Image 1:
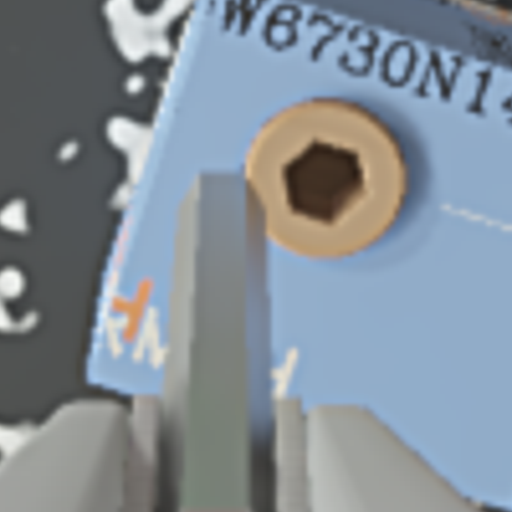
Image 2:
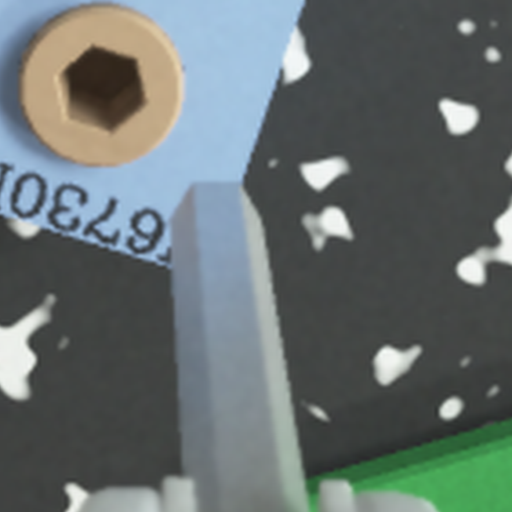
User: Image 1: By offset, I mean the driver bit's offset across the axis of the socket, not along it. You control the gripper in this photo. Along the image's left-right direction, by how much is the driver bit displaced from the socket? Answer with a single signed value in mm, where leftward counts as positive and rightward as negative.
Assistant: +7.6 mm
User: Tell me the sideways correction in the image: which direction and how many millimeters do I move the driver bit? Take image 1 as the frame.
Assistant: Right, 7.6 mm
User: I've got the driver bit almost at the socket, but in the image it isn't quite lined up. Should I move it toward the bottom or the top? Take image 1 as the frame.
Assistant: bottom
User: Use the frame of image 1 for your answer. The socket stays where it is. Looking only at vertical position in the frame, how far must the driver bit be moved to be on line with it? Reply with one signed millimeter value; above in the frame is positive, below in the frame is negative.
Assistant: -2.9 mm
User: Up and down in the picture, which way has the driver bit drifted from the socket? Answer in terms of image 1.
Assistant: Up
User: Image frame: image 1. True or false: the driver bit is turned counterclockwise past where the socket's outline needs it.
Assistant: True
